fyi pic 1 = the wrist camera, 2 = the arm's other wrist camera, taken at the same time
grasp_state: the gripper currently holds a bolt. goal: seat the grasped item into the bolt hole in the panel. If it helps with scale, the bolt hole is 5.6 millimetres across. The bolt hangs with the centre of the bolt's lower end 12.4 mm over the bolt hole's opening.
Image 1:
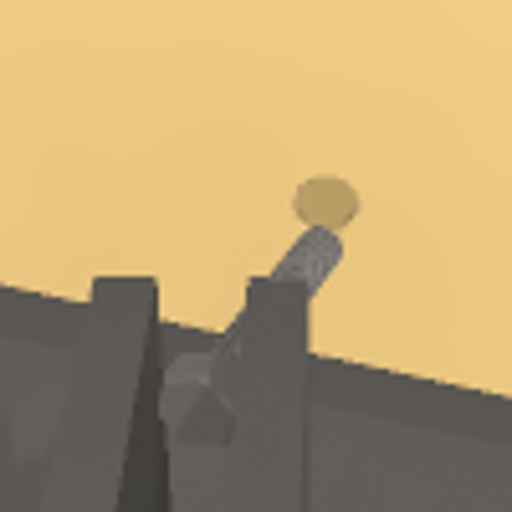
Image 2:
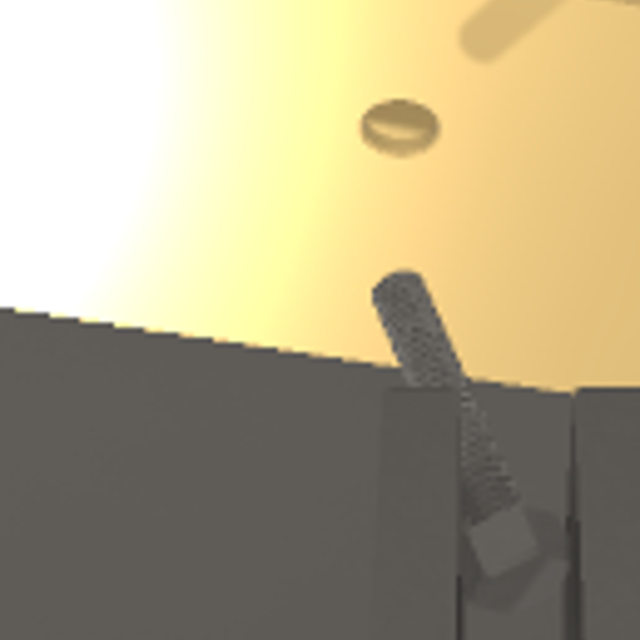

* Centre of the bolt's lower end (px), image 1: (322, 245)
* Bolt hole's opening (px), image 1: (325, 205)
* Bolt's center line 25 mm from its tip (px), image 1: (194, 413)
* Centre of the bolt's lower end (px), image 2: (396, 287)
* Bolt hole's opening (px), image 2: (400, 129)
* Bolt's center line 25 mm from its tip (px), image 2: (524, 583)
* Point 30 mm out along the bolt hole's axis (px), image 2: (382, 469)
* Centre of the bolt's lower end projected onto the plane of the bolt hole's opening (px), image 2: (403, 161)
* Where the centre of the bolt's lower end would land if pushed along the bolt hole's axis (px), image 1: (325, 171)
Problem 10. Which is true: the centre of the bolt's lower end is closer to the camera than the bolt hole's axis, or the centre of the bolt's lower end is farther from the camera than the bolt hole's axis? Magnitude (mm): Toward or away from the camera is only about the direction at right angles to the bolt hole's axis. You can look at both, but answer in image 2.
Farther, 3 mm
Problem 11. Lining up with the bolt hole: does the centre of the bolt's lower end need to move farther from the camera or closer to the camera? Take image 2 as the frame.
Closer
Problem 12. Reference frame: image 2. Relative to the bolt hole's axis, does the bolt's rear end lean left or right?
Right
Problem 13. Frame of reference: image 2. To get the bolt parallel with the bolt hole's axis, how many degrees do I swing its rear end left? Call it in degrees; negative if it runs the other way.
20.4
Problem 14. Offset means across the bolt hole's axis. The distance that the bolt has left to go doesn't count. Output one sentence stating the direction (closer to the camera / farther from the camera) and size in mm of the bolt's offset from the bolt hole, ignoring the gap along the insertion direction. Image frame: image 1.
The bolt is 3 mm closer to the camera.
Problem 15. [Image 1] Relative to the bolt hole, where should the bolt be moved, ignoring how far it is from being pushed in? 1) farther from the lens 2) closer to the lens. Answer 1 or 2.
1
